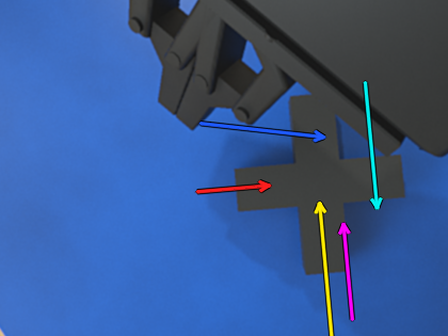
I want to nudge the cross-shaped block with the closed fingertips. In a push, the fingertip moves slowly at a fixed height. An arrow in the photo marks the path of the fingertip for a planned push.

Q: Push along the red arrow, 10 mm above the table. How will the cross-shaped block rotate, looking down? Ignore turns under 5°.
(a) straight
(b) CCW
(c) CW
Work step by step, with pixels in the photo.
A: The push goes from (197, 191) to (268, 185).
In the photo, it goes mostly right.
The center of mass is at (317, 182).
The push's line passes through the center of mass.
Pushing right, through the center of mass, slides it with almost no turn.
Answer: a
